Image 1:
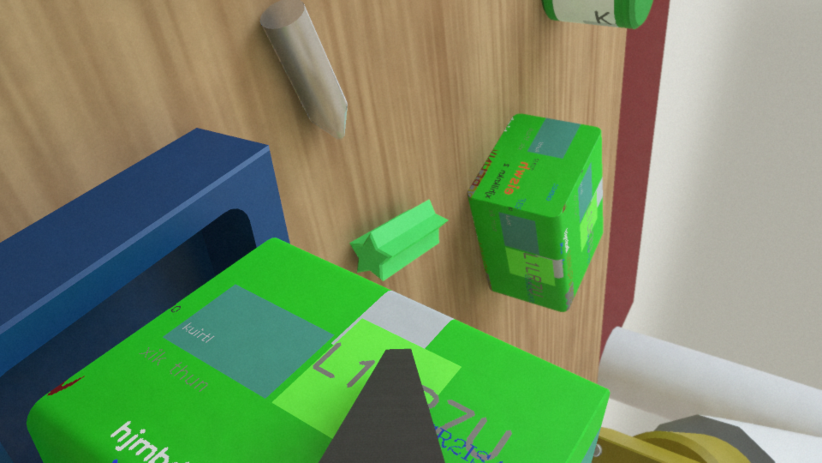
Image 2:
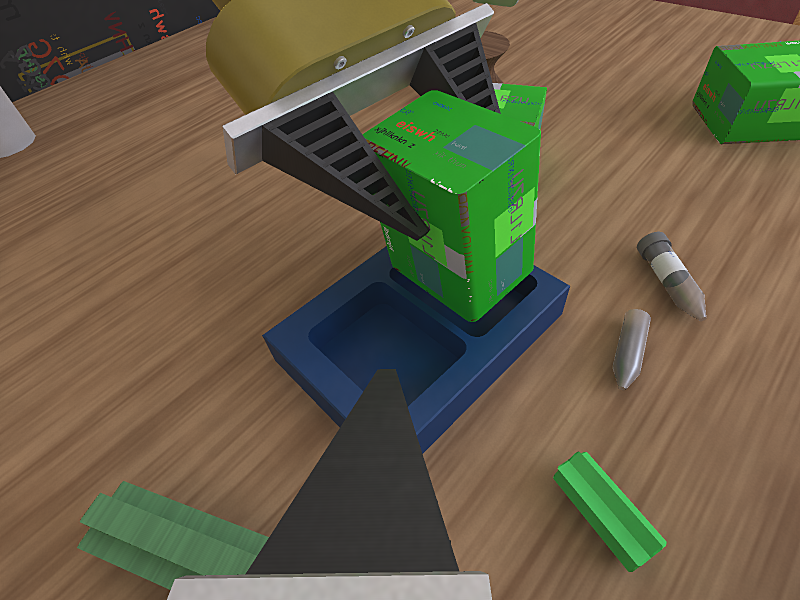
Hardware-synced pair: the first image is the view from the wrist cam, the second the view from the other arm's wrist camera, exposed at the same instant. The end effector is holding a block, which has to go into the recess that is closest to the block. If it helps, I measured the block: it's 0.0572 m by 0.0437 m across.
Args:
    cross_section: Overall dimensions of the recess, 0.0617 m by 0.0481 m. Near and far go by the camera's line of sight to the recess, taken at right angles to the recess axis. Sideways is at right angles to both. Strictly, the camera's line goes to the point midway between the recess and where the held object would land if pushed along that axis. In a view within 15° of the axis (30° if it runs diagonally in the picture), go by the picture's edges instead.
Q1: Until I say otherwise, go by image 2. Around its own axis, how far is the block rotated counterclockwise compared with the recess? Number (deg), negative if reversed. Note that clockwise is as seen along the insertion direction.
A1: -2.4
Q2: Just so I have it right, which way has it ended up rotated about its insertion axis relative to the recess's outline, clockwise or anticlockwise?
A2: Clockwise
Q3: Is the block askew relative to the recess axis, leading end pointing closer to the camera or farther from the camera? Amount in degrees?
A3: Farther, 1.7 degrees
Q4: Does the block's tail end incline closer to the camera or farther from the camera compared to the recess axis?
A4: Closer
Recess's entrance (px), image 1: x=167, y=372
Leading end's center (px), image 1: x=190, y=389
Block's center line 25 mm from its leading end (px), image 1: x=285, y=449
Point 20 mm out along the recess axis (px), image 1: x=240, y=407
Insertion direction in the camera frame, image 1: [-0.86, -0.24, 0.45]
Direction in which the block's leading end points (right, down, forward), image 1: [-0.83, -0.34, 0.44]
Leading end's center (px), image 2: x=460, y=266
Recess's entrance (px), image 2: x=461, y=277
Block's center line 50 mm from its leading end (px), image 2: x=450, y=183
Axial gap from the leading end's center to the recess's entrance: 7.7 mm
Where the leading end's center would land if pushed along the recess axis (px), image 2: x=459, y=276
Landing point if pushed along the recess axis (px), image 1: x=163, y=376
